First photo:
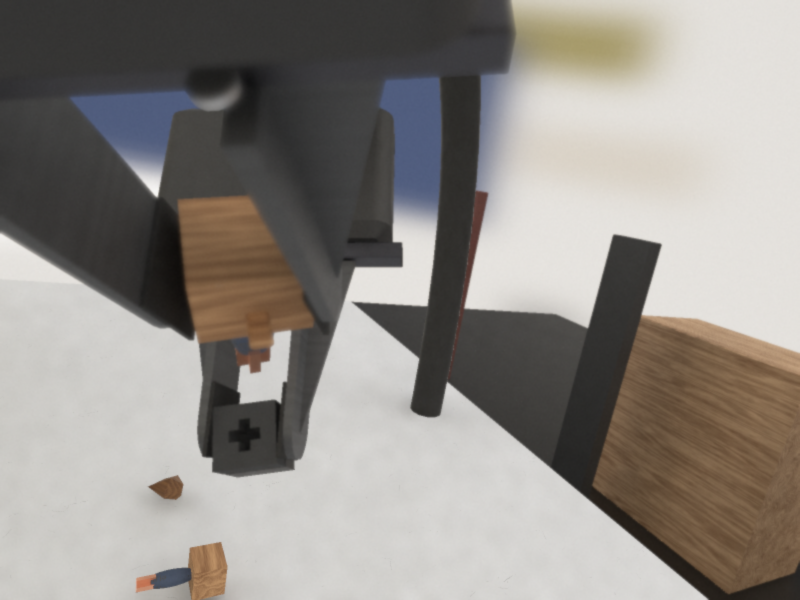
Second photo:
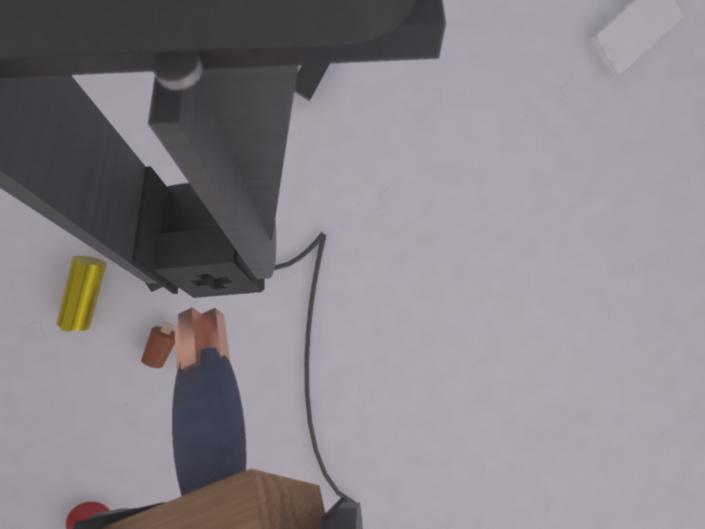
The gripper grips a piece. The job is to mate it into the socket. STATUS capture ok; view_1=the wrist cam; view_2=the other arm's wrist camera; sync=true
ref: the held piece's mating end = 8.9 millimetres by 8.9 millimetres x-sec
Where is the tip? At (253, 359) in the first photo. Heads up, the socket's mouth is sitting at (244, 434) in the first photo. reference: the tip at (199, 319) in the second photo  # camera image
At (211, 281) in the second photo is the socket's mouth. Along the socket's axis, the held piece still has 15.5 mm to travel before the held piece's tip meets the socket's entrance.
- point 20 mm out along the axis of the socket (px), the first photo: (219, 423)
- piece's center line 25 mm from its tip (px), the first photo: (251, 312)
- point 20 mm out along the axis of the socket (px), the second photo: (202, 364)
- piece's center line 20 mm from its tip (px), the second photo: (208, 421)
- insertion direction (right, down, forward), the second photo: [-0.02, -0.91, 0.41]
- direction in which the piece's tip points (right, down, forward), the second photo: [-0.27, -0.77, 0.58]
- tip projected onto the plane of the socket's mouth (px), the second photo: (208, 246)
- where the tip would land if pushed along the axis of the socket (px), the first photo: (268, 373)
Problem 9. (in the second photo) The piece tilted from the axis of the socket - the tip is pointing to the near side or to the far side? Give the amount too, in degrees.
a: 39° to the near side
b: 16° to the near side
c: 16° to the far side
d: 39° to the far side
c
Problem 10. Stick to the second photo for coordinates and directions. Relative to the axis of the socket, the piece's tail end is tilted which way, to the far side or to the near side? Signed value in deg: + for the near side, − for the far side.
16
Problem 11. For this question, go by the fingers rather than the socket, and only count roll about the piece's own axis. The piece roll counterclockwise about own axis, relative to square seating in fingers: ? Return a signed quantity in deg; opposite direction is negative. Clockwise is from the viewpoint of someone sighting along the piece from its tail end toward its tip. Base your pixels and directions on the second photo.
16
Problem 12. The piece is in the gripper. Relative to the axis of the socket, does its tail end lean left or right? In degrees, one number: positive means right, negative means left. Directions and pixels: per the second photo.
10
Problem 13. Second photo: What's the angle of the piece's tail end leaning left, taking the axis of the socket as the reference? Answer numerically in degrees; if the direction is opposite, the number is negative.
-10
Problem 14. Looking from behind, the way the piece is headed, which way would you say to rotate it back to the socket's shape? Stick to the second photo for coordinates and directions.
Clockwise.
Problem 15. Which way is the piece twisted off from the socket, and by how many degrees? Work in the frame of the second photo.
Counterclockwise, 9°
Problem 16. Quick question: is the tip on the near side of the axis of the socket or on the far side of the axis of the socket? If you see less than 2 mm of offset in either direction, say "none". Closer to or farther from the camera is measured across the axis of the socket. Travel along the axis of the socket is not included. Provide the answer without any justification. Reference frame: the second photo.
near side
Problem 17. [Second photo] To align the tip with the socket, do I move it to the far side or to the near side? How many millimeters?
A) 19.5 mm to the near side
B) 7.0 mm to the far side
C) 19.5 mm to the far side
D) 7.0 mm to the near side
C
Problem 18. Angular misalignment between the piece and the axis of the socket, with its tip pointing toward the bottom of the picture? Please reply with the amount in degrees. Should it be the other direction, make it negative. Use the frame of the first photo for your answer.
11
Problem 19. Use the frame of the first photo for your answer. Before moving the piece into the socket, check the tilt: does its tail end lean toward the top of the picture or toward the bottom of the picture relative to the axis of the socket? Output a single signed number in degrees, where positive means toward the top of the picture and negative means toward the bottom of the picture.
11
